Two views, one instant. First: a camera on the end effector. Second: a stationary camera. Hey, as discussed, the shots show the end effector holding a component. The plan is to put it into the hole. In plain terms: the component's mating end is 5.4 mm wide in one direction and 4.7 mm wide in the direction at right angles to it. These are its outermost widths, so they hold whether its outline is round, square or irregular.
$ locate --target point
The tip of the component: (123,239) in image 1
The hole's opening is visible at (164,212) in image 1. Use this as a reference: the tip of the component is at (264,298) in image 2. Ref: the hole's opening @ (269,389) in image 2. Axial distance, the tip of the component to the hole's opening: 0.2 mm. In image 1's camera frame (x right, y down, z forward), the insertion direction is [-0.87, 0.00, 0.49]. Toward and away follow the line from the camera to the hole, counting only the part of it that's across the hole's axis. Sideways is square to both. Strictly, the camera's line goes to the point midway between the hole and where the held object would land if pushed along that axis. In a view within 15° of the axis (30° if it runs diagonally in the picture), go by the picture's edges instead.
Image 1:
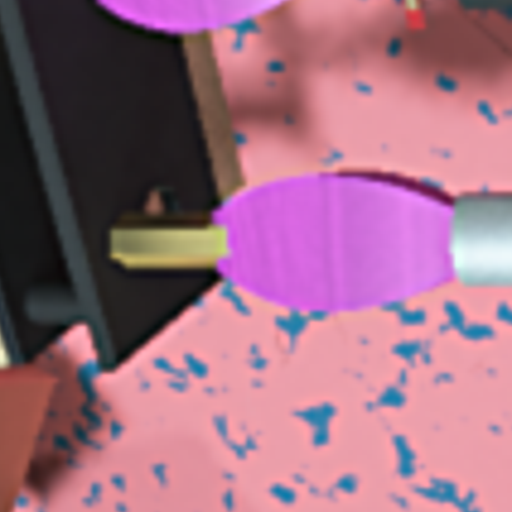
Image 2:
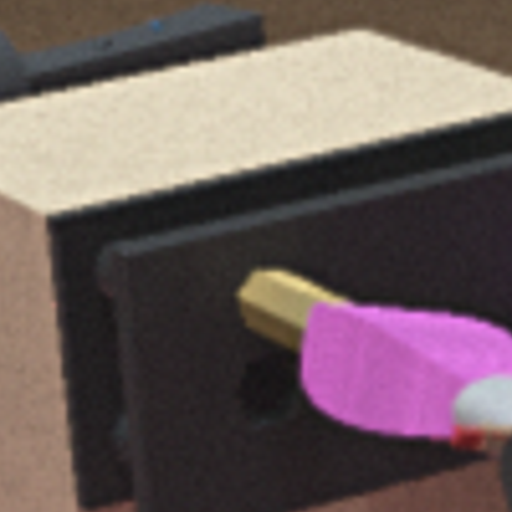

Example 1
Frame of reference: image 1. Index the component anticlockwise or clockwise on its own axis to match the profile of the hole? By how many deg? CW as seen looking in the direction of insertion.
anticlockwise, 18°
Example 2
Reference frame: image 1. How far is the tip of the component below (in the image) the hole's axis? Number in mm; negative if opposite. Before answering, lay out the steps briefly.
Tip at (123,239), hole at (164,212)
Gap along the axis ≈ 0.2 mm
Pushed straight in, it lands at (122,239)
Its miss has a component of 26.4 px toward the bottom of the picture
Scale that way ≈ 9.25 px/mm
Offset = 26.4 / 9.25 = 2.9 mm
Answer: 2.9
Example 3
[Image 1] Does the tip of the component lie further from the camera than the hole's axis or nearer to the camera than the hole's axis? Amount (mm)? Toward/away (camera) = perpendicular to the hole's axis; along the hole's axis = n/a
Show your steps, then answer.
Image 1: tip at (123,239), hole at (164,212)
Image 2: tip at (264,298), hole at (269,389)
Let g be the gap along the axis, d the offset away from image 1's camera, and s the offset downward in image 1
s ≈ 2.9 mm
In image 1 it looks -4.3 mm out along the axis: 0.81 g + 0.59 d - 0.01 s = -4.3
In image 2 it looks -6.5 mm across the axis (down is positive): 0.97 d + 0.25 s = -6.5
Solving: g = 0.2 mm, d = -7.4 mm
Answer: nearer, 7.4 mm
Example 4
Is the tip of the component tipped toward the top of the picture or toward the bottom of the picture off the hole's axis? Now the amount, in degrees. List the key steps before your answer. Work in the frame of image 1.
Tip at (123,239)
30 mm back along its center line: (378,239)
If it were straight, that would be at (378,239)
The difference has a component of 0.0 px toward the top of the picture
At about 10.56 px/mm, that's 0.0 / 10.56 = 0.0 mm
Its rear end leans asin(0.0 / 30) = 0° that way
Answer: 0°
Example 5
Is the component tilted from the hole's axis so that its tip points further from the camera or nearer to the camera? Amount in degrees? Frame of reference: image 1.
0°
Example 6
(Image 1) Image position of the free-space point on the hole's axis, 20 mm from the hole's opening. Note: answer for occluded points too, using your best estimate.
(323,210)
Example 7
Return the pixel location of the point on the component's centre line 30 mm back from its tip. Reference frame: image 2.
(443,385)
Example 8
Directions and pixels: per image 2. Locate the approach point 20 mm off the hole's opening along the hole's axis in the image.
(384,451)
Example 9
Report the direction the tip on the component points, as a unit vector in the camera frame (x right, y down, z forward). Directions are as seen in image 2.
[-0.46, -0.11, 0.88]
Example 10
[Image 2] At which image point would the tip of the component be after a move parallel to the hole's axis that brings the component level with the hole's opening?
(263,297)
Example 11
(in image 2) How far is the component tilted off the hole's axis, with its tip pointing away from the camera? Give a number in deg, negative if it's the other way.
0
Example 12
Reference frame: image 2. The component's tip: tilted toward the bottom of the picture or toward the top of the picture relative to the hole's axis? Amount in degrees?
0°
